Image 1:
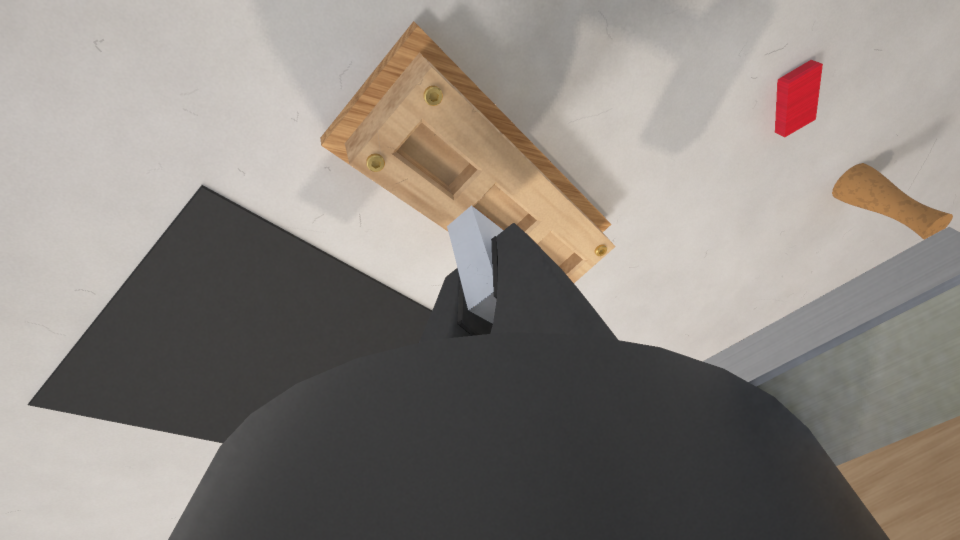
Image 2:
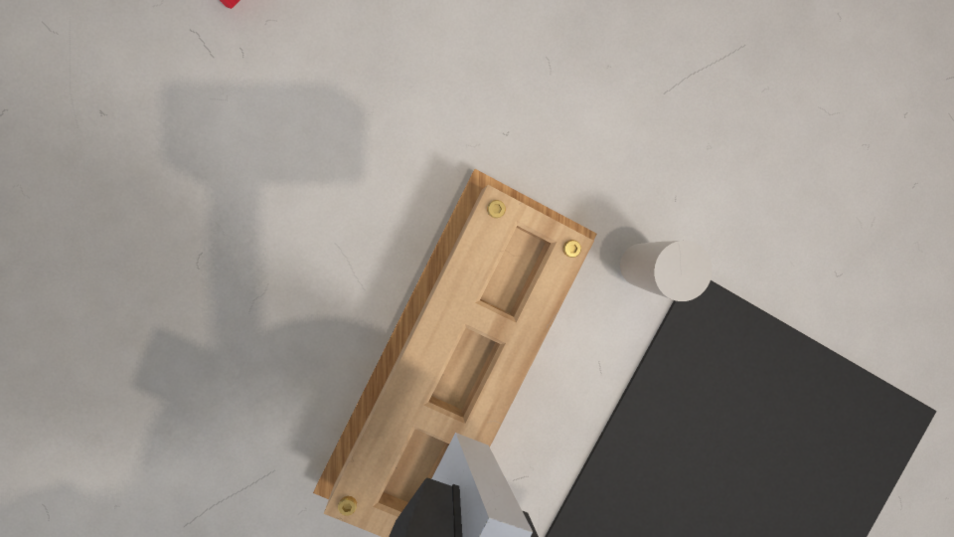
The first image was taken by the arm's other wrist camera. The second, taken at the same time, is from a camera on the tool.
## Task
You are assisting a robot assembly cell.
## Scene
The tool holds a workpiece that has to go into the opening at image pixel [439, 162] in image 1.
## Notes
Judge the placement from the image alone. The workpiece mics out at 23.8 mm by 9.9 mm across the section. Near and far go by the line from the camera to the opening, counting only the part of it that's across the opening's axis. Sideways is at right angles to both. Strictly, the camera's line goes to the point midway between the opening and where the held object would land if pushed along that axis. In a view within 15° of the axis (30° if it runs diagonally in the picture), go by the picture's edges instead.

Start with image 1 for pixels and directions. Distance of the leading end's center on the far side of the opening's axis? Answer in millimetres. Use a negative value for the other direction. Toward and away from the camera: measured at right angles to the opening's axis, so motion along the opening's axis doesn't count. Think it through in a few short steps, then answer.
Image 1: leading end at x=484, y=234, opening at x=439, y=162
Image 2: leading end at x=451, y=479, opening at x=413, y=475
Let g be the gap along the axis, d the offset away from image 1's camera, and s the offset to the right in image 1
s ≈ 1.2 mm
In image 1 it looks 25.6 mm out along the axis: 0.49 g + 0.87 d - 0.01 s = 25.6
In image 2 it looks 1.0 mm out along the axis: 0.48 g - 0.64 d - 0.6 s = 1.0
Solving: g = 24.5 mm, d = 15.7 mm
Answer: 15.7

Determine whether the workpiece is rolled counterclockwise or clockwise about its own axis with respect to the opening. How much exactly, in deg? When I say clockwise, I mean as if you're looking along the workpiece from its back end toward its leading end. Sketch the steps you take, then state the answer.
Across its leading end, its midline runs from x=473, y=244 to x=496, y=225
Matched to the opening, that would run from x=473, y=244 to x=496, y=225
So it's rolled about 0°
Answer: 0°

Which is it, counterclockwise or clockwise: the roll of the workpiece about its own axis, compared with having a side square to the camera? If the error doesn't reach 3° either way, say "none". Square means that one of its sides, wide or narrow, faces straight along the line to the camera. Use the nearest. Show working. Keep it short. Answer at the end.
Across its leading end, its midline runs from x=473, y=244 to x=496, y=225
Square to the camera, that would run from x=469, y=240 to x=500, y=229
So it's rolled about 27° counterclockwise
Answer: Counterclockwise

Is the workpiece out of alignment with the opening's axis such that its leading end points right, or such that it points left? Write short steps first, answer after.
Leading end at x=484, y=234
10 mm back along its center line: x=492, y=257
If it were straight, that would be at x=495, y=253
The difference has a component of 4.6 px left
At about 3.4 px/mm, that's 4.6 / 3.4 = 1.4 mm
Its back end leans asin(1.4 / 10) = 8° that way, so its leading end points right
Answer: Right
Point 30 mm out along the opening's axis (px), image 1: x=466, y=210
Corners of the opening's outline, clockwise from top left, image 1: x=422, y=123, x=478, y=171, x=454, y=196, x=396, y=153
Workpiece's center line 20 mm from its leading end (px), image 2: x=467, y=533
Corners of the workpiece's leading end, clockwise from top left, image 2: x=455, y=432, x=488, y=445, x=447, y=525, x=413, y=514
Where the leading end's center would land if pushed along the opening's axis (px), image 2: x=446, y=437
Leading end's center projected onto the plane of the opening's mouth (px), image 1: x=462, y=195

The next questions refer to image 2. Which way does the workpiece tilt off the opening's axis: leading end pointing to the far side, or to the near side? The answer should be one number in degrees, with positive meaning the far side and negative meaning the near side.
-4

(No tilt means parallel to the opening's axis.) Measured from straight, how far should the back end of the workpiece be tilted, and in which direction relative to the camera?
4°, toward the camera
